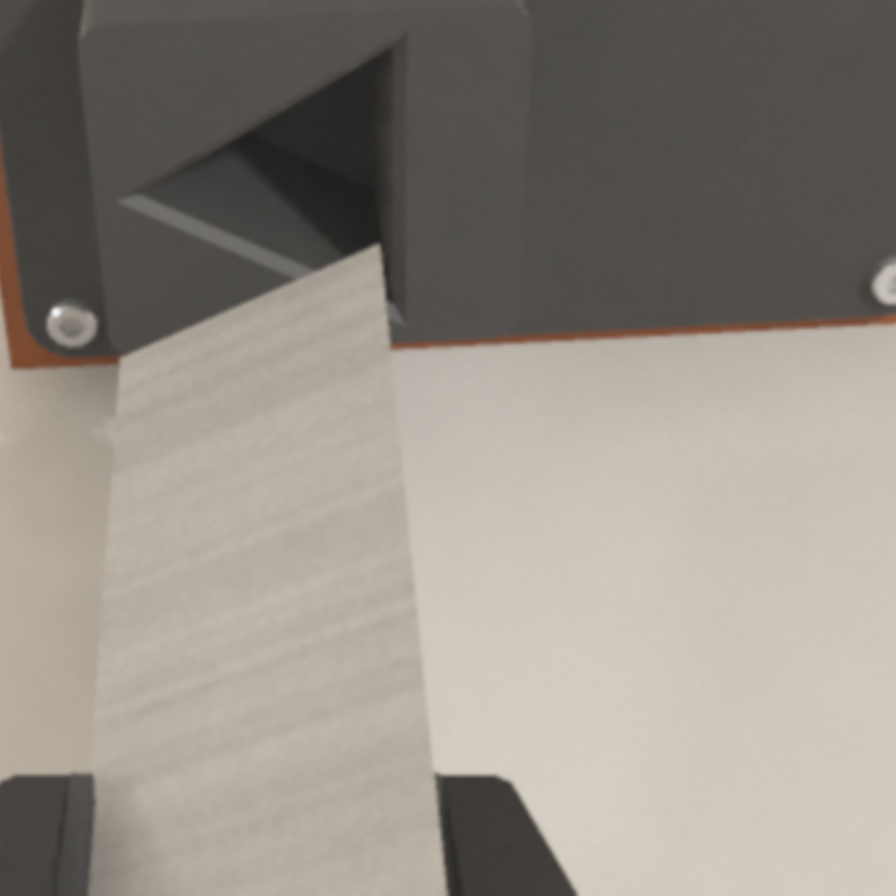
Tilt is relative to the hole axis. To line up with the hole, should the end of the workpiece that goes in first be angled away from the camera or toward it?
away
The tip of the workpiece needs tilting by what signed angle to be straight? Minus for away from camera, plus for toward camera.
-8°
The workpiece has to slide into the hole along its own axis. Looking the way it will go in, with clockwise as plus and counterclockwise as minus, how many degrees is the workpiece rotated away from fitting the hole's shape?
+2°
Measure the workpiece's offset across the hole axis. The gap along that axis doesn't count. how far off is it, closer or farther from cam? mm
farther, 10 mm
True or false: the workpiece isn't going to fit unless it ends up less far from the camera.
True
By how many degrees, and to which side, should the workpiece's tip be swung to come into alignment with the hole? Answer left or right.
2 degrees, left
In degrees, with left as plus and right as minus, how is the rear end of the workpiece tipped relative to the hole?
+2°
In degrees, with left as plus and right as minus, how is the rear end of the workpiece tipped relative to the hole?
+2°
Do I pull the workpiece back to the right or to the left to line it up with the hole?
right
